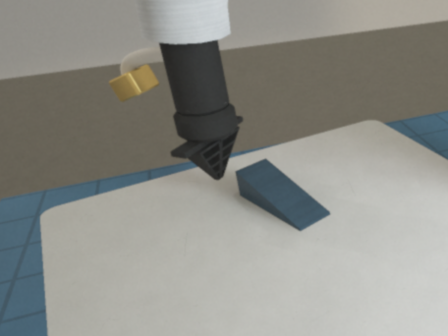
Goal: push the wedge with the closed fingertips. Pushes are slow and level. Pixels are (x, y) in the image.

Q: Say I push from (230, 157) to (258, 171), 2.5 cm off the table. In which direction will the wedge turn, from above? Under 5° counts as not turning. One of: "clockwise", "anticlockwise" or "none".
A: none
